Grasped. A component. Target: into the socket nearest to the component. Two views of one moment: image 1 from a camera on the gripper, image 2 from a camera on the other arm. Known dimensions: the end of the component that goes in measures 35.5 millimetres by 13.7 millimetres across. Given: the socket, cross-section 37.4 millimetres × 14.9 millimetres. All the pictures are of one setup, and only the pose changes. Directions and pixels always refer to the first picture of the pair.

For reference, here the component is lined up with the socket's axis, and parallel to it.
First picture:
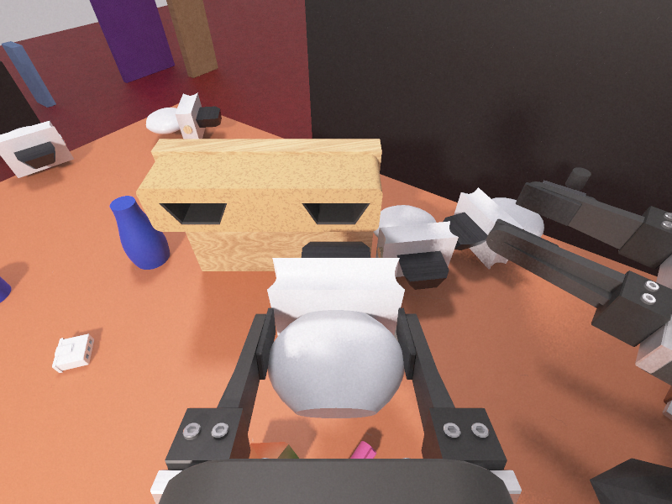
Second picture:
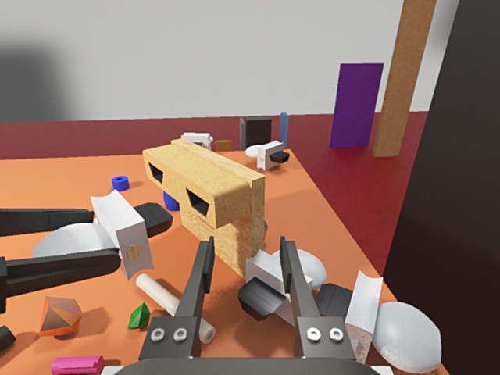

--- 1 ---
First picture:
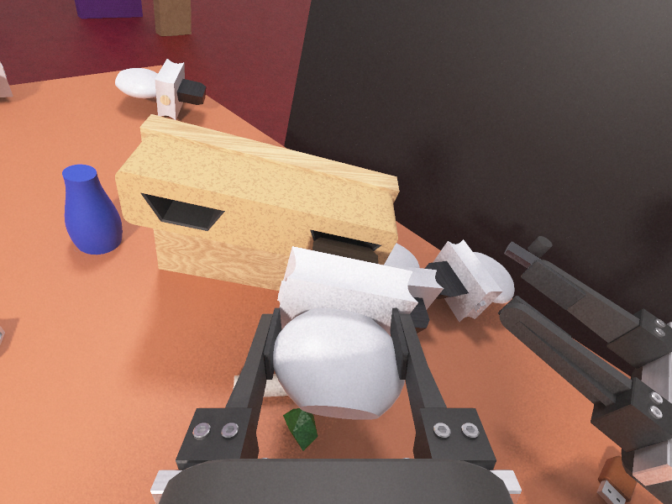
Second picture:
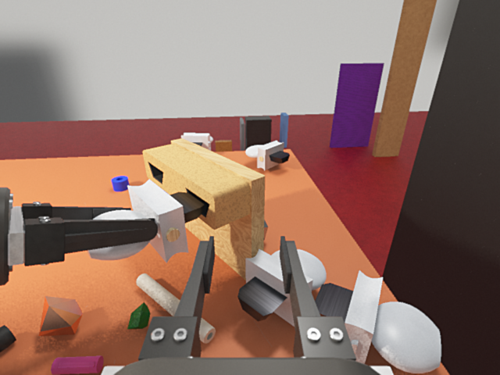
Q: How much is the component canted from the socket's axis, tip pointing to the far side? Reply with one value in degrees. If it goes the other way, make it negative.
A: 0

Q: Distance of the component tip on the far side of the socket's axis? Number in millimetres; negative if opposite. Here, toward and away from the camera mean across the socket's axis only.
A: 0

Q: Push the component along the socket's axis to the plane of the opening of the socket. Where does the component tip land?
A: (342, 247)

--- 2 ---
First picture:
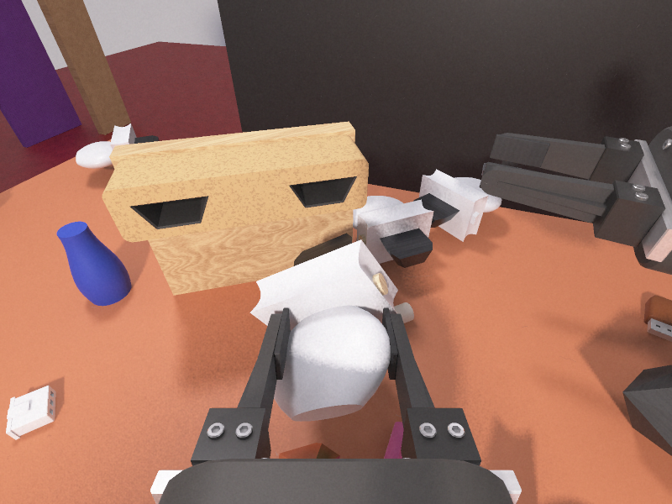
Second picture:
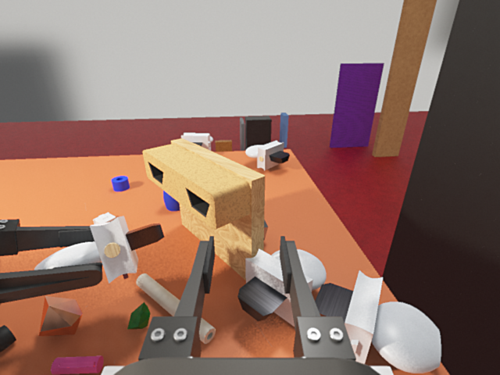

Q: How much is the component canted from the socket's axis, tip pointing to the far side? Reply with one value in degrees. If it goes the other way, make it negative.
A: -2

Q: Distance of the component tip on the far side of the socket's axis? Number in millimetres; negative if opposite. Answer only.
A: 13

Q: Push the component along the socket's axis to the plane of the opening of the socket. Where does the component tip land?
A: (317, 215)

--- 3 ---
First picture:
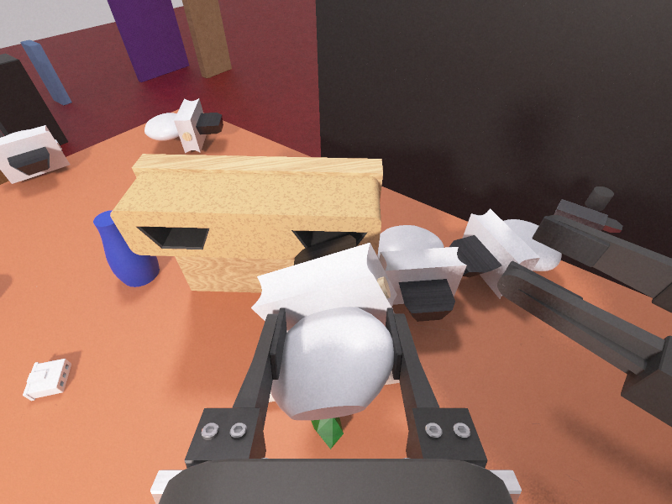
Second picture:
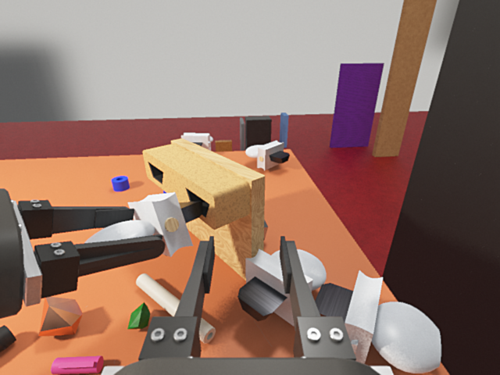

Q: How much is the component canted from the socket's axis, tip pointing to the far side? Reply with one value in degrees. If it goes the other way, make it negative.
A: 0

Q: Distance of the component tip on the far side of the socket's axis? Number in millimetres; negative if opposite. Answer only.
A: 3

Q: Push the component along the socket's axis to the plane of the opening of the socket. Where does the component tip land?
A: (330, 246)

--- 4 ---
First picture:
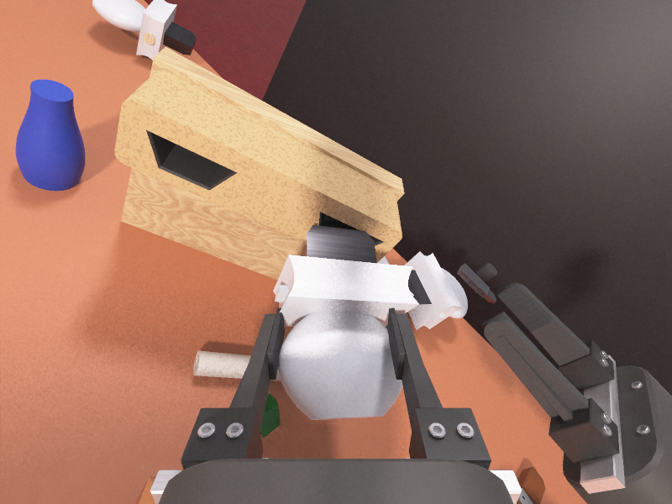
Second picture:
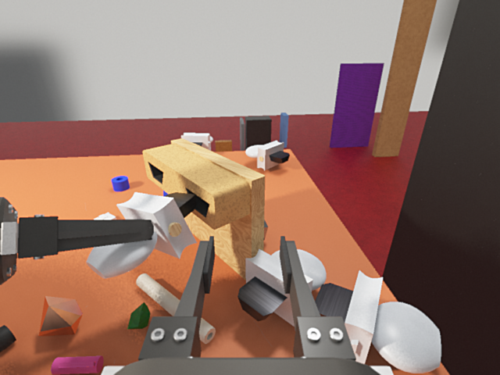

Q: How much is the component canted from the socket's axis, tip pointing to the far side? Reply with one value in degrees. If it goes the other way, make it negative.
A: -17

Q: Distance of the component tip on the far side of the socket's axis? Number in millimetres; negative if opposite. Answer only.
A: -7

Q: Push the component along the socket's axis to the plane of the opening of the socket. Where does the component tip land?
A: (336, 227)

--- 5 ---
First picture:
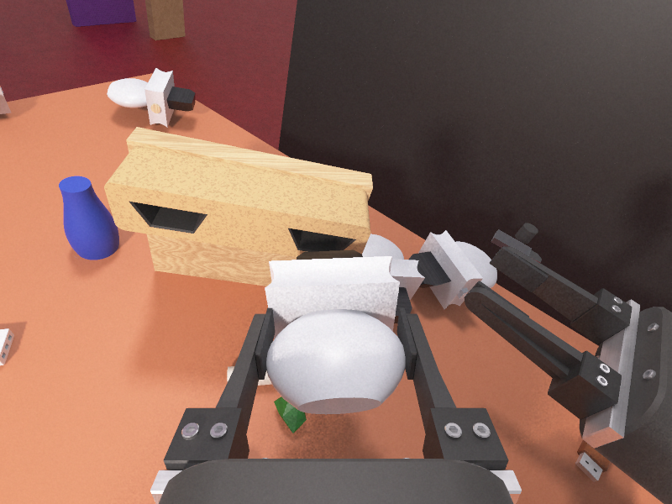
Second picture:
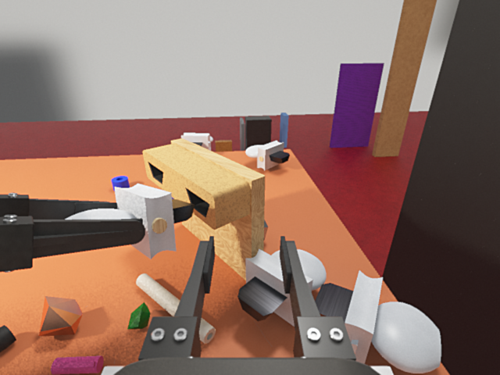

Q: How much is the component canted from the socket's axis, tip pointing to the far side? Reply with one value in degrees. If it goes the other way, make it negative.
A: 9

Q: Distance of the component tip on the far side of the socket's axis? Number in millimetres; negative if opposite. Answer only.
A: -2

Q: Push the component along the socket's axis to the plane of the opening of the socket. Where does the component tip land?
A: (329, 241)
